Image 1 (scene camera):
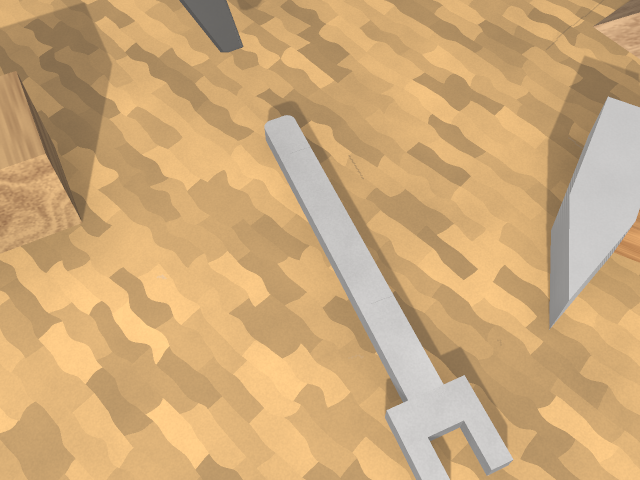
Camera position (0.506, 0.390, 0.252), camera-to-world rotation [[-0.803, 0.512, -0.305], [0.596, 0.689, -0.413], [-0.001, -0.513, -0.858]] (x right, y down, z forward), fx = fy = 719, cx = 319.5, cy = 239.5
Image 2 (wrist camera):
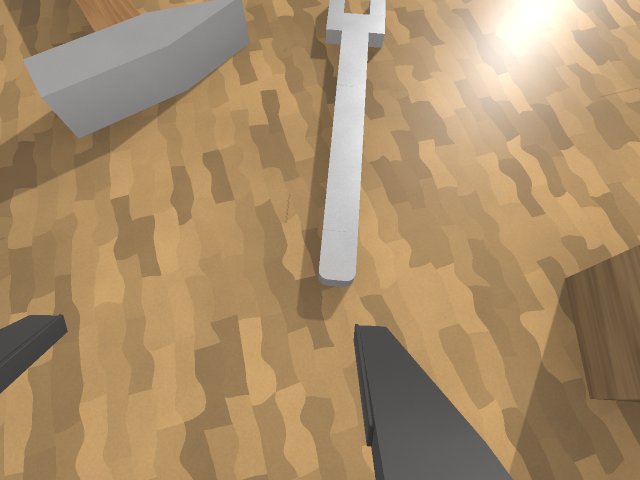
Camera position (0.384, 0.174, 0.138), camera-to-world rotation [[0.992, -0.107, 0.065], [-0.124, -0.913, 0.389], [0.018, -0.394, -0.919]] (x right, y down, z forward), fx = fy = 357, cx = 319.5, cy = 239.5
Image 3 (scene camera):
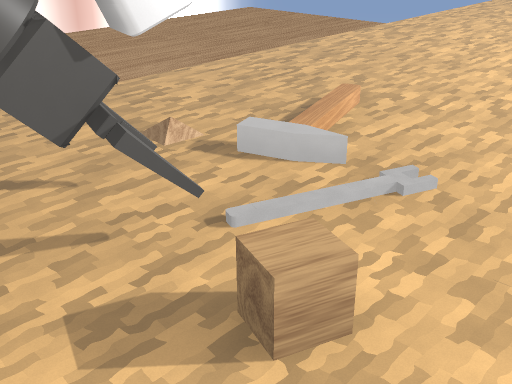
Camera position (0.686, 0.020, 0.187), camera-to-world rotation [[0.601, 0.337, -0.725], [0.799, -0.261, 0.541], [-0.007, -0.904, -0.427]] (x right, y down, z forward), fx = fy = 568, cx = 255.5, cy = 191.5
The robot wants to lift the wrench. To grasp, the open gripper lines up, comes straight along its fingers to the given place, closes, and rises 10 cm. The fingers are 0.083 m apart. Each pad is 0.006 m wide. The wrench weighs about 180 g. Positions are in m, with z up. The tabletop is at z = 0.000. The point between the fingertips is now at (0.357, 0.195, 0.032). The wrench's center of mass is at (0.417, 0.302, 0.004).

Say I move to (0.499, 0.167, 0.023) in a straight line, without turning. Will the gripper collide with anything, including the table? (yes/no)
yes
